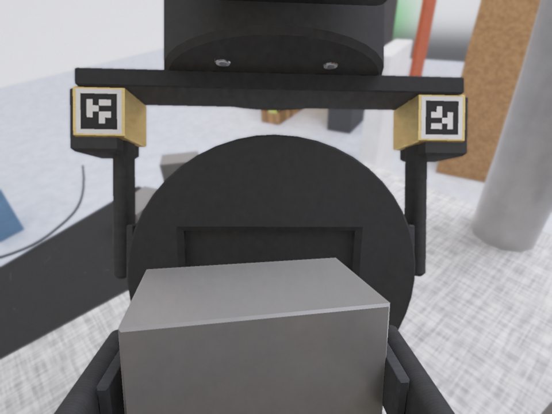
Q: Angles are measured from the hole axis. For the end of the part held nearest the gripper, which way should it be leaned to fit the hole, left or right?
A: left
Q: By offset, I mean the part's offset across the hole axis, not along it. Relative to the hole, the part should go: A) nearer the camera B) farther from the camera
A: B
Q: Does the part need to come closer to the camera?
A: No.
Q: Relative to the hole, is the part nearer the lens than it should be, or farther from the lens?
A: Nearer
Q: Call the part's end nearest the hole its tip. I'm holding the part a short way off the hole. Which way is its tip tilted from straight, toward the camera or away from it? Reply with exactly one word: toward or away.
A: away
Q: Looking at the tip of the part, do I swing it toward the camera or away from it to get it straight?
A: Toward
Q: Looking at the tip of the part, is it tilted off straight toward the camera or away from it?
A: Away
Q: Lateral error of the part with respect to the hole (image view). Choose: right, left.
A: Left
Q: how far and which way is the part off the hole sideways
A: 7.5 mm left
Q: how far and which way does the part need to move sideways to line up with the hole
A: 7.5 mm right
